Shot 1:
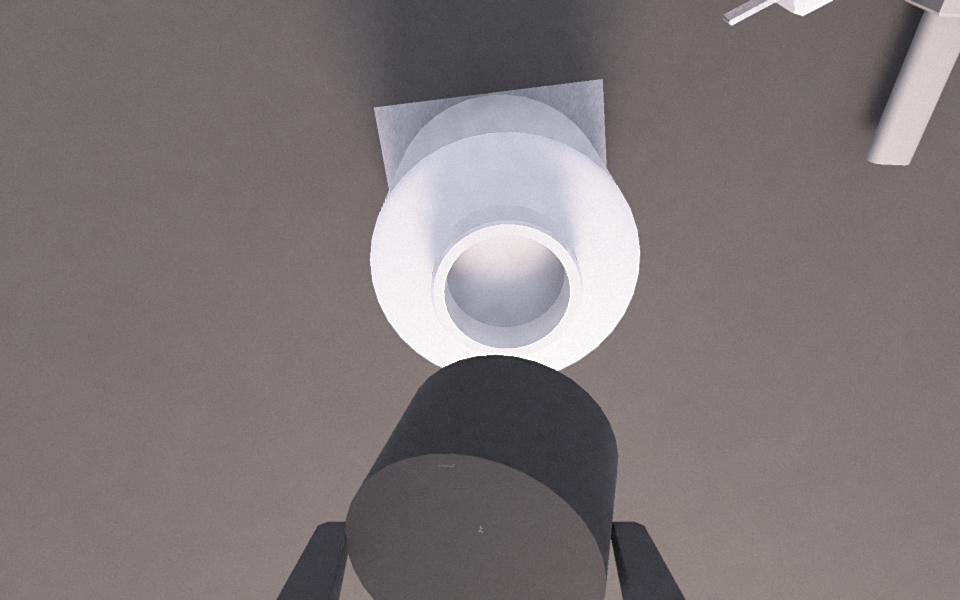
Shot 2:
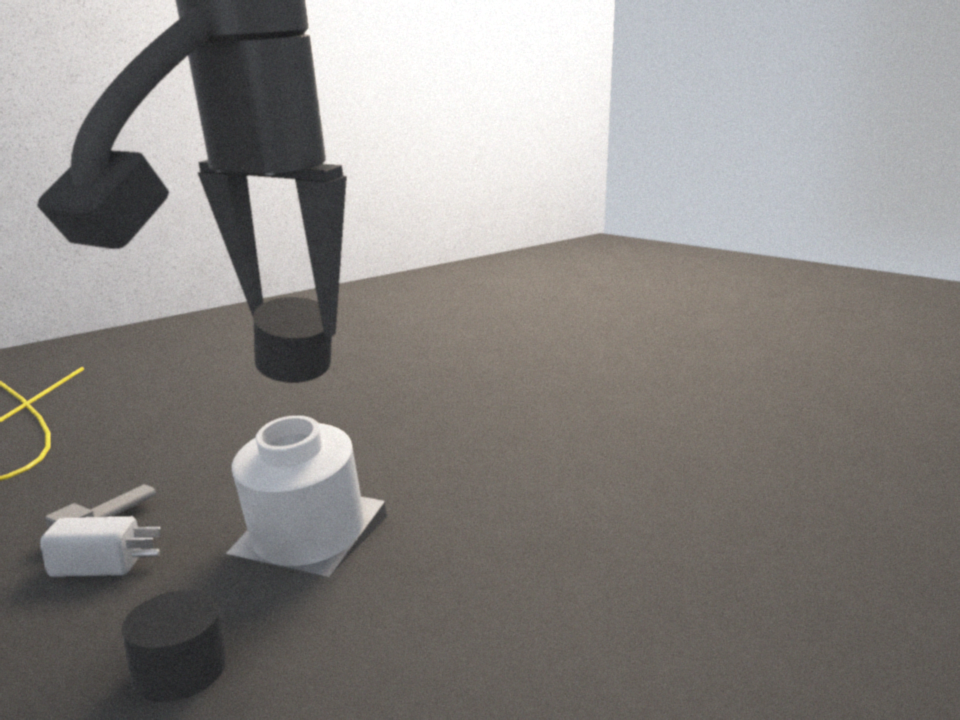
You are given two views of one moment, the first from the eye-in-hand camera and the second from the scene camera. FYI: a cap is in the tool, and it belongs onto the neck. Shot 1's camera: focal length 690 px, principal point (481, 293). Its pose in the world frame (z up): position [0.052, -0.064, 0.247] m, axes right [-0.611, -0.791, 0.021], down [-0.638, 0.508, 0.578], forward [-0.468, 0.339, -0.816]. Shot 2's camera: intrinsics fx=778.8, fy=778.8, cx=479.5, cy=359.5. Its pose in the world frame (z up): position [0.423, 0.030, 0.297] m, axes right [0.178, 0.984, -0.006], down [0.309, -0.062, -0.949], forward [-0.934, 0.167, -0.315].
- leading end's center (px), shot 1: (508, 448)
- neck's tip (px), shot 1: (507, 294)
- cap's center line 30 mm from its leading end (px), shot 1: (472, 555)
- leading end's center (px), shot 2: (293, 361)
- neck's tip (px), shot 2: (287, 431)
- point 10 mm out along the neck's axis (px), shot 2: (284, 418)
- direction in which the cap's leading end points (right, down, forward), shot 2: [-0.14, 0.82, 0.56]
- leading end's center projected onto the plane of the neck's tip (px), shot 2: (304, 419)
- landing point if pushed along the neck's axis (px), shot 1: (502, 349)

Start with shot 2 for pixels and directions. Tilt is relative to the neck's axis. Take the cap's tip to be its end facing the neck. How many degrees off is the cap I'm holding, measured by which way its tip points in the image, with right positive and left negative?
-9°

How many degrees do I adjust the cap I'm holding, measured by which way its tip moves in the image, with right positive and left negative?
9°

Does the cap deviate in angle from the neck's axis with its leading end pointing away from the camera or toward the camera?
away

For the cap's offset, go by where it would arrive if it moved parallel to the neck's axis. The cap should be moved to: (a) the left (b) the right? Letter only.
a

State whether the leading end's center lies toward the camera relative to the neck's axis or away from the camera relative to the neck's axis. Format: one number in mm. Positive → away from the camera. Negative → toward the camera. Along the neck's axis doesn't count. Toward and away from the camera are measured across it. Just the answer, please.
10.7
